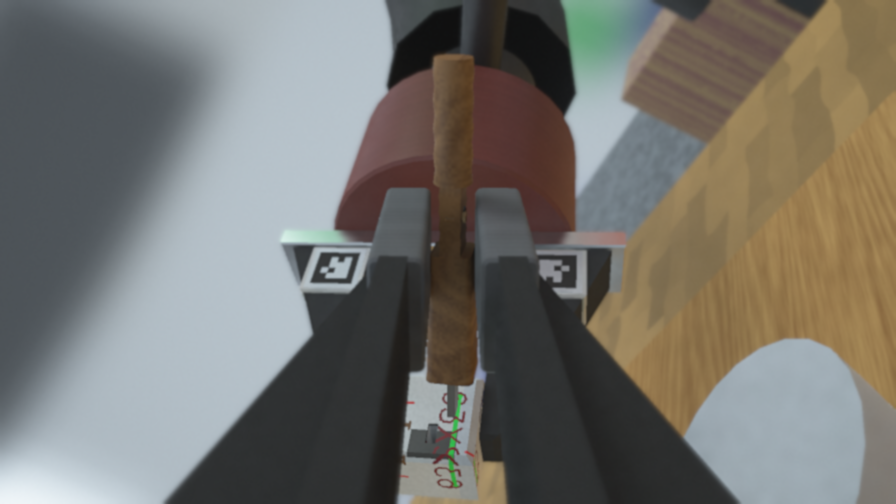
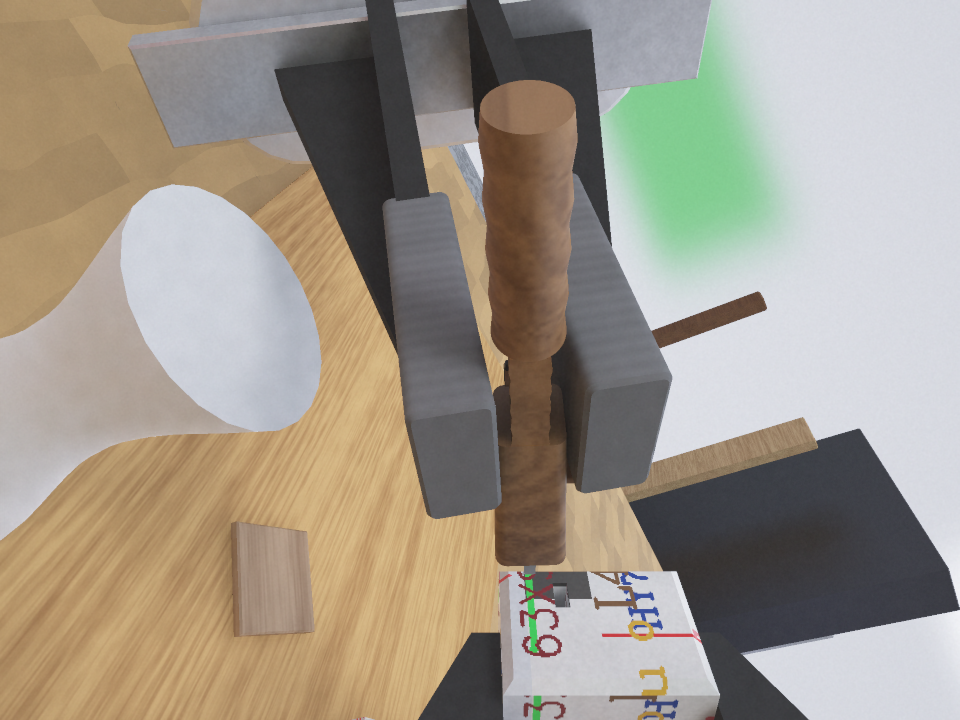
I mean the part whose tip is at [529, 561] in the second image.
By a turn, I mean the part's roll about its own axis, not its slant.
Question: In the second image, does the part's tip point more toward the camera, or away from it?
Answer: away

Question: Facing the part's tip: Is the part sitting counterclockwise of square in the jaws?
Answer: yes

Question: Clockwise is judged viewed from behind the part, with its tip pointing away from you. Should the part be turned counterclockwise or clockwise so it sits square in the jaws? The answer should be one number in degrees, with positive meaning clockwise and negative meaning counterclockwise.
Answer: -9

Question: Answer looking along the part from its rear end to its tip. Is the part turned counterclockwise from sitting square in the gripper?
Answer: no
